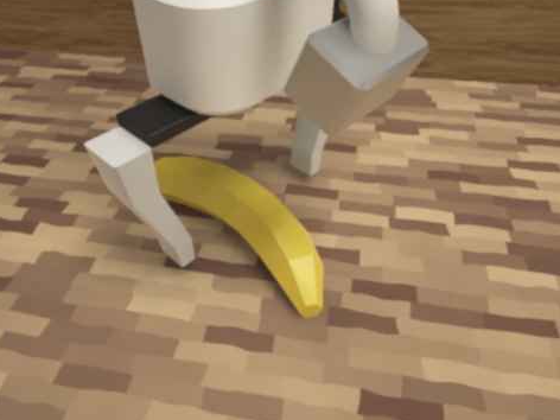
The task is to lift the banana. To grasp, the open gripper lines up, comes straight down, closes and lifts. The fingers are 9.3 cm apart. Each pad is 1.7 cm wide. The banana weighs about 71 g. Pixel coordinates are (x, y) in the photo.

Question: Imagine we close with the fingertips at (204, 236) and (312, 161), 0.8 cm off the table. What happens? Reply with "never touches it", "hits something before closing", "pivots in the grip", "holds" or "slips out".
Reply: holds
